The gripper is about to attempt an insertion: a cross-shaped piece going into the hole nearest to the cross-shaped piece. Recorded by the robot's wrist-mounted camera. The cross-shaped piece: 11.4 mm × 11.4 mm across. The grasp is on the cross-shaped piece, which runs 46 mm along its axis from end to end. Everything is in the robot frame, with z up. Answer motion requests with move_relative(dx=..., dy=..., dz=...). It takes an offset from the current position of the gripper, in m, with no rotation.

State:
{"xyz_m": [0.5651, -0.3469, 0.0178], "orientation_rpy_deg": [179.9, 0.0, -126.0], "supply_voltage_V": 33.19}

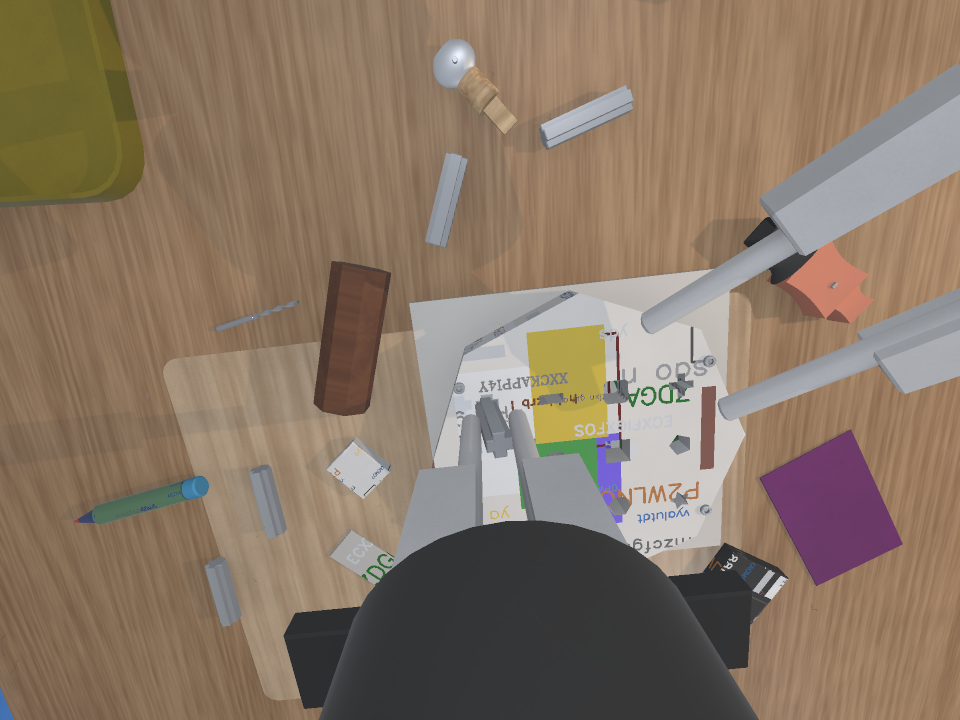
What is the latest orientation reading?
[179.9, 0.0, -126.0]
